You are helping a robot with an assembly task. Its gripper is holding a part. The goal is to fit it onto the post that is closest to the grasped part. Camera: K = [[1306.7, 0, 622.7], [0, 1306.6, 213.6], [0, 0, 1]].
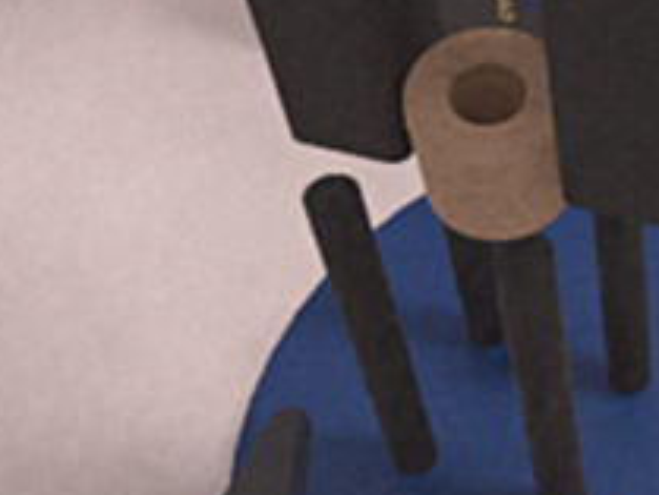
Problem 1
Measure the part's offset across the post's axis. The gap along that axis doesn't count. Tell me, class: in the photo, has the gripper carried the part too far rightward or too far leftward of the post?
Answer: It has carried it too far leftward.

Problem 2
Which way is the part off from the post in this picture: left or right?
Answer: left

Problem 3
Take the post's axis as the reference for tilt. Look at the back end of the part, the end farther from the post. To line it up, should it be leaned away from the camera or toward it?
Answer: Away
